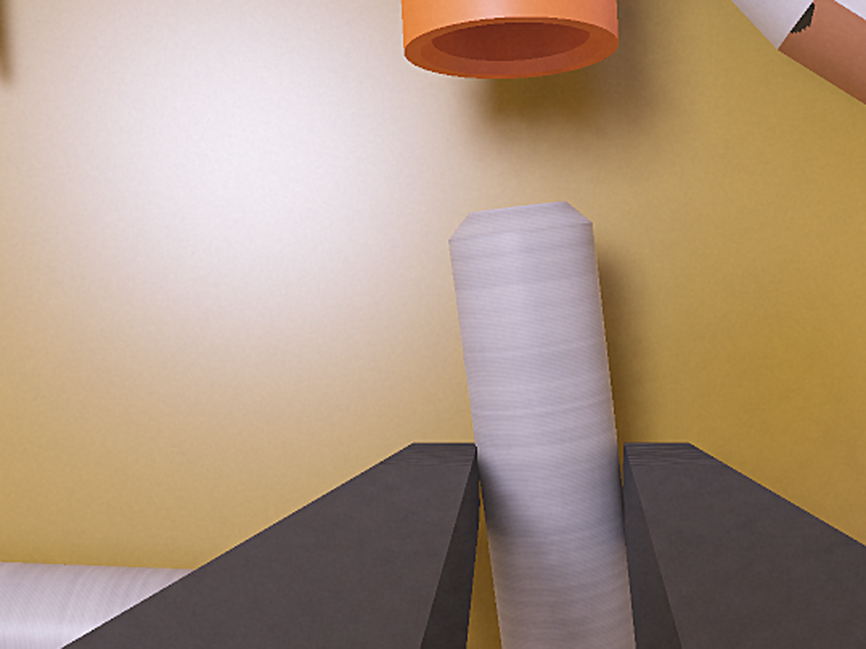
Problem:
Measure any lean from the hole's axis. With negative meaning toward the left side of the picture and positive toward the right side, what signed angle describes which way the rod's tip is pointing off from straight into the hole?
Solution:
-4°

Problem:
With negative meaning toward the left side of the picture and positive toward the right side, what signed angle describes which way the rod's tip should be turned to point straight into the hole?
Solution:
+4°

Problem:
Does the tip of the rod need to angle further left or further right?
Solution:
Further right

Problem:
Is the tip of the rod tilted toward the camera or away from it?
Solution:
toward

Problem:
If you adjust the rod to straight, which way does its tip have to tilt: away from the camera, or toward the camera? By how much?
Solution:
Away from the camera, 7 degrees

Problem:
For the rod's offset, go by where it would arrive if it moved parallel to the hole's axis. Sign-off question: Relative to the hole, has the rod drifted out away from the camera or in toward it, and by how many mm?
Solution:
Out away from the camera, 3.9 mm

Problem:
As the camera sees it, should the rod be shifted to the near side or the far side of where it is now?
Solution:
the near side

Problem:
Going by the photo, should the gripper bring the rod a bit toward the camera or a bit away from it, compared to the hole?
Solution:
A bit toward the camera, 3.9 mm.
